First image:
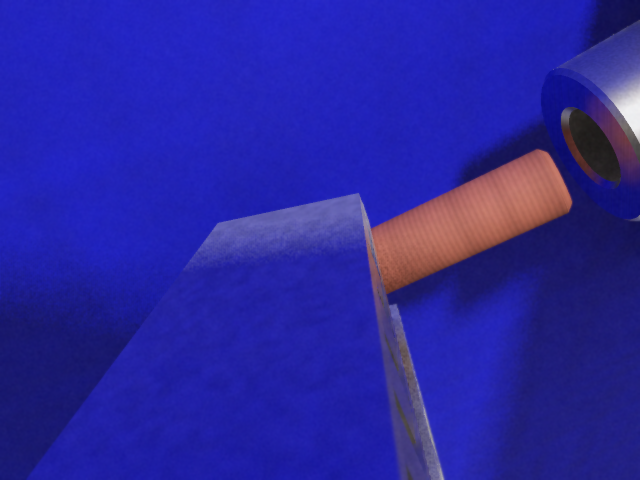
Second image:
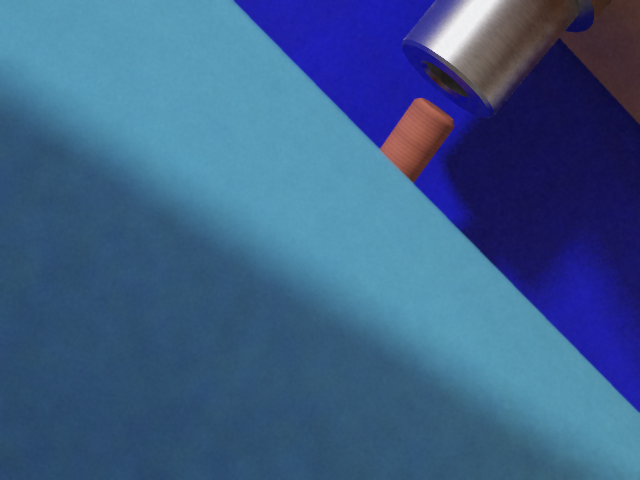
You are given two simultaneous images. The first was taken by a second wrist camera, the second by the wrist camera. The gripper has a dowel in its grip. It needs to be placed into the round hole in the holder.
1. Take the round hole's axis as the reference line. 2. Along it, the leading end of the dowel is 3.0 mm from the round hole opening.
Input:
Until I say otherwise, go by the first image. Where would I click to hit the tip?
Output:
[559, 177]
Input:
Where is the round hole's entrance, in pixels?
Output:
[589, 148]
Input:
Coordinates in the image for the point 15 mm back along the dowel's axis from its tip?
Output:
[399, 251]
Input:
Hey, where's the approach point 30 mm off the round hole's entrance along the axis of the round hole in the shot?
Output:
[275, 329]
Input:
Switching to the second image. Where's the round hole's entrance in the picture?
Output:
[445, 81]
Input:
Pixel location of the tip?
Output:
[437, 109]
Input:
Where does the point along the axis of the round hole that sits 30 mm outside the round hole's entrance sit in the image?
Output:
[288, 270]
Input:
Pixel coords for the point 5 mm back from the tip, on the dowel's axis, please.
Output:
[413, 142]
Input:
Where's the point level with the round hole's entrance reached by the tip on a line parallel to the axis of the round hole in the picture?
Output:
[453, 89]
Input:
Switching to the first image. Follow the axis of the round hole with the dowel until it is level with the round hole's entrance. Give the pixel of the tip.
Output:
[589, 160]
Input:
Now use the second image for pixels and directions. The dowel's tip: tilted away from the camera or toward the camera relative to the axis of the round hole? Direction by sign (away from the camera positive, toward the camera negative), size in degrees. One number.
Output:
-16
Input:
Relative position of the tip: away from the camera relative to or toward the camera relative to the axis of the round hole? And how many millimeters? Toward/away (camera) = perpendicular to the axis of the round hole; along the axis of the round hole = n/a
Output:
Away, 1 mm
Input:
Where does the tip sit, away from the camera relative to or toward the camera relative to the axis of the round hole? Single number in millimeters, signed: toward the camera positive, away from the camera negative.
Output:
-1
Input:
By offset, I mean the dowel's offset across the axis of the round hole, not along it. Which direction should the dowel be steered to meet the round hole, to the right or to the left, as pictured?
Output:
It should be steered to the left.
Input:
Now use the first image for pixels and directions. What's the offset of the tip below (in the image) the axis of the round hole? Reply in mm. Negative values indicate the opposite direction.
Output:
1
